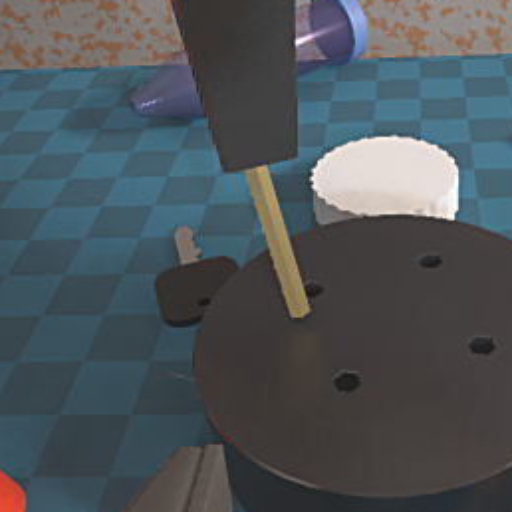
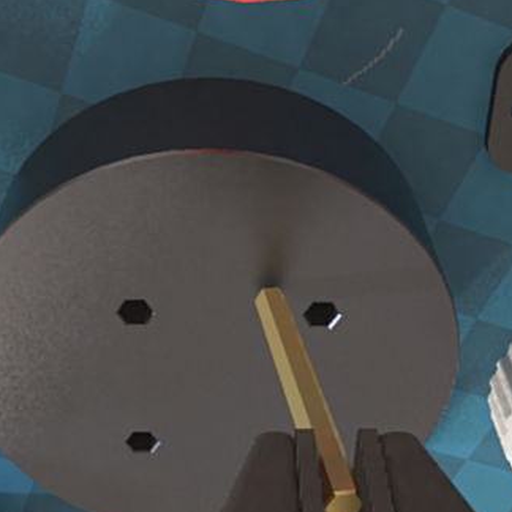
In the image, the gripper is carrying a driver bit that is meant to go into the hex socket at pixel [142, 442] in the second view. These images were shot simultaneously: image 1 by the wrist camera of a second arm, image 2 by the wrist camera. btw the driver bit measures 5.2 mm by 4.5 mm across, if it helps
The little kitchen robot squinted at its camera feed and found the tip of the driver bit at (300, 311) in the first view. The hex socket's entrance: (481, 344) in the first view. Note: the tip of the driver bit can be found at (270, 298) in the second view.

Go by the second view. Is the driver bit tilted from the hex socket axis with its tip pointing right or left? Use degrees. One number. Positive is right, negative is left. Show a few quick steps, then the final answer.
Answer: Tip at (270, 298)
30 mm back along its center line: (309, 410)
If it were straight, that would be at (279, 427)
The difference has a component of 28.4 px right
At about 7.35 px/mm, that's 28.4 / 7.35 = 3.9 mm
Its tail end leans asin(3.9 / 30) = 7° that way, so its tip points left
So: -7
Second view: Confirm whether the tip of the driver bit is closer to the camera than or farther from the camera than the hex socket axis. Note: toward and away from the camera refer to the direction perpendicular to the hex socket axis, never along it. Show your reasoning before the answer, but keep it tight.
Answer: The second view: tip at (270, 298), hex socket at (142, 442)
The first view: tip at (300, 311), hex socket at (481, 344)
Let g be the gap along the axis, d the offset away from the second view's camera, and s the offset to the right in the second view
s ≈ 21.7 mm
In the second view it looks -25.0 mm out along the axis: 0.71 g + 0.7 d - 0.06 s = -25.0
In the first view it looks -41.6 mm across the axis (right is positive): 0.9 d - 0.43 s = -41.6
Solving: g = 2.0 mm, d = -35.9 mm
So: Closer
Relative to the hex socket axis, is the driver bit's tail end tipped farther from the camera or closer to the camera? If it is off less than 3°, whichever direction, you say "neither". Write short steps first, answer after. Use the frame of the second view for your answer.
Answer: Tip at (270, 298)
30 mm back along its center line: (309, 410)
If it were straight, that would be at (279, 427)
The difference has a component of 16.2 px closer to the camera
At about 5.41 px/mm, that's 16.2 / 5.41 = 3.0 mm
Its tail end leans asin(3.0 / 30) = 6° that way, so its tip points farther from the camera
So: Closer
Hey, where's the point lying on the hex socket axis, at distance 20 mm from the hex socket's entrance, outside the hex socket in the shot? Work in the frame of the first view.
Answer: (486, 274)
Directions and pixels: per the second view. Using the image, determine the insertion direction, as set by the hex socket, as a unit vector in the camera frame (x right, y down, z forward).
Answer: [0.00, -0.56, 0.83]
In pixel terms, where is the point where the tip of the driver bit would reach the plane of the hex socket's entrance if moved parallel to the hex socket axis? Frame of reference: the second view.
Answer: (269, 292)
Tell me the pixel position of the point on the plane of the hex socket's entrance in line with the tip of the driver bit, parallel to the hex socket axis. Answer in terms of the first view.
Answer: (301, 317)
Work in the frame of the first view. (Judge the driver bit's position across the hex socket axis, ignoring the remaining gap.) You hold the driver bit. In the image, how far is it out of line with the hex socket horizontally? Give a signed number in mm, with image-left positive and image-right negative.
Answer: +40.2 mm
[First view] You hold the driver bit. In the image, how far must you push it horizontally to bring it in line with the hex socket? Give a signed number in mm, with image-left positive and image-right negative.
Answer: -40.2 mm
